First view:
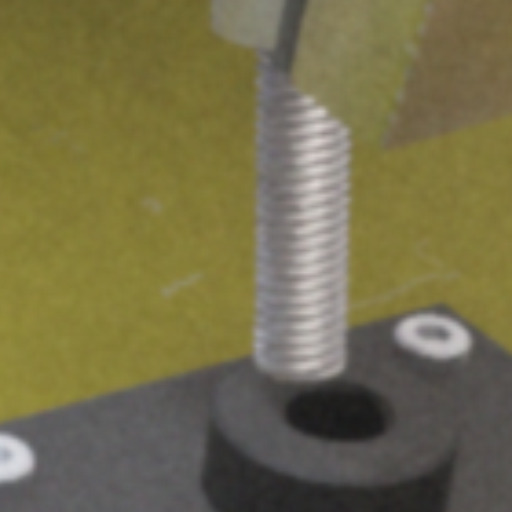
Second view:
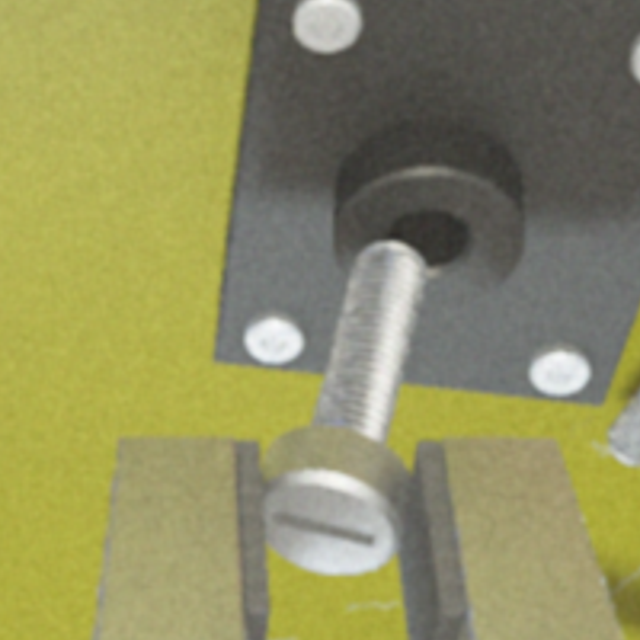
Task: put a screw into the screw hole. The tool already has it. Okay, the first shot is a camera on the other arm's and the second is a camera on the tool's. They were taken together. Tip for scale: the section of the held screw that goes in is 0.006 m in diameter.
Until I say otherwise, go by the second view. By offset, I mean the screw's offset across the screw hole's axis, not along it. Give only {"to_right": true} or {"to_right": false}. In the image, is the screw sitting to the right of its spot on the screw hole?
{"to_right": false}

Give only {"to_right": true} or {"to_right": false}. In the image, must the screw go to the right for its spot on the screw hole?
{"to_right": true}

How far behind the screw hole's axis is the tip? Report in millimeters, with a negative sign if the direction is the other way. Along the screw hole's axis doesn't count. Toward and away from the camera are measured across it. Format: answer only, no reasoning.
+0.6

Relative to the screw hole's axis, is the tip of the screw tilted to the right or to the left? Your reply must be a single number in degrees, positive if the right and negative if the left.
+9

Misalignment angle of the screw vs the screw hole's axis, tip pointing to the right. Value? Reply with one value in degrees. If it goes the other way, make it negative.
+9

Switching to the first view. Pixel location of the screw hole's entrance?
[335, 410]

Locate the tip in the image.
[299, 364]

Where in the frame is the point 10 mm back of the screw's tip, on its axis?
[301, 225]

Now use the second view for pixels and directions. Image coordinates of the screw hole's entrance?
[428, 244]

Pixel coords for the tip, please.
[391, 267]

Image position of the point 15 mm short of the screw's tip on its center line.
[358, 394]

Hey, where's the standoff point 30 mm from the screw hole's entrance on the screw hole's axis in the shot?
[431, 521]

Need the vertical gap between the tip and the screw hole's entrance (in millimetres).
2.2 mm

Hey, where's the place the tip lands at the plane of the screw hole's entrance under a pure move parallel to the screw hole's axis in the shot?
[391, 249]

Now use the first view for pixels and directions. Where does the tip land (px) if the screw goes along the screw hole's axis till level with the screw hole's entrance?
[295, 392]
